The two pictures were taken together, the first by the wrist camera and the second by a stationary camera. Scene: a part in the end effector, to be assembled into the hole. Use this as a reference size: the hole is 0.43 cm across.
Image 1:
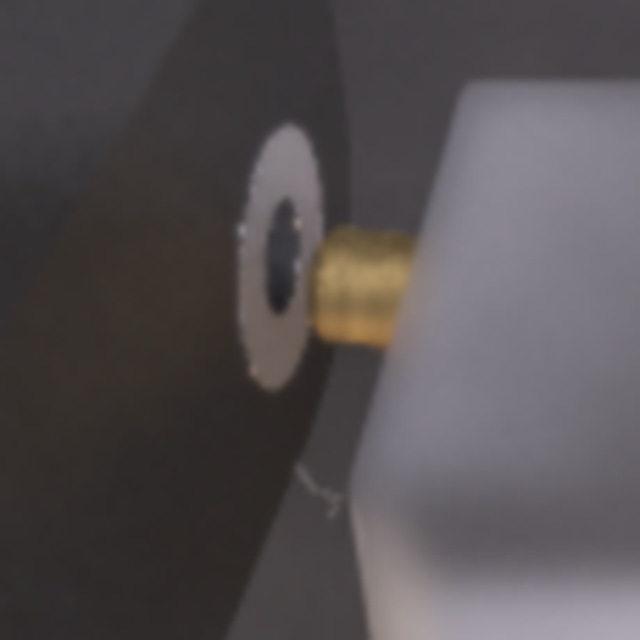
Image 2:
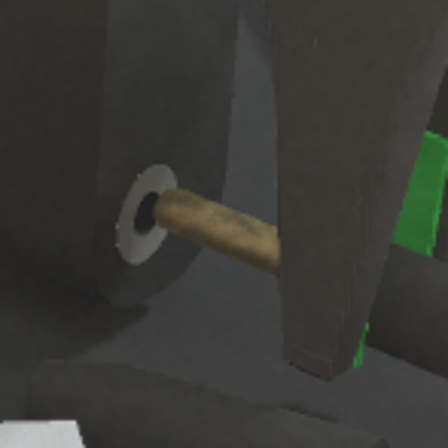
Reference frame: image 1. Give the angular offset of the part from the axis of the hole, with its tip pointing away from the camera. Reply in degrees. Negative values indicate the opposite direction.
-3.0
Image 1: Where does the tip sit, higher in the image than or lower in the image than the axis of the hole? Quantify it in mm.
1 mm lower
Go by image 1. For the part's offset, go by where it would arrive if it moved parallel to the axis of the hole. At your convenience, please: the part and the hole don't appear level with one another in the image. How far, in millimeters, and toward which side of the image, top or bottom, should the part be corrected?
Toward the top, 1 mm
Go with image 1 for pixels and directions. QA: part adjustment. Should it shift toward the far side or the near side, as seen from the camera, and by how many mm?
Far side, 1 mm
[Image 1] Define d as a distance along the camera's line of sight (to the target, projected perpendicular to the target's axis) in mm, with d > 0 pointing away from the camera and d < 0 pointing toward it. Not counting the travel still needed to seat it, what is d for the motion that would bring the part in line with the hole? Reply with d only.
1
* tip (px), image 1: (315, 280)
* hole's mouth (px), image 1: (281, 256)
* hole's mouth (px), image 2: (147, 213)
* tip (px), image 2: (163, 205)
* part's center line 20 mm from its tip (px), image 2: (341, 278)
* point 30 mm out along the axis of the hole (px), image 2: (434, 316)
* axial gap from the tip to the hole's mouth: 2 mm
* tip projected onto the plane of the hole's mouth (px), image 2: (148, 200)
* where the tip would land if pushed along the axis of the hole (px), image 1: (270, 278)
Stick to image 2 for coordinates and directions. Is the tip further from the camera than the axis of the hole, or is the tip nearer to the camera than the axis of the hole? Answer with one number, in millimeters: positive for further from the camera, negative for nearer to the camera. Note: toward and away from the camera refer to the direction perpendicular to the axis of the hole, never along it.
-1
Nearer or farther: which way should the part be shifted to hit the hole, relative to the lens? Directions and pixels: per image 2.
Farther
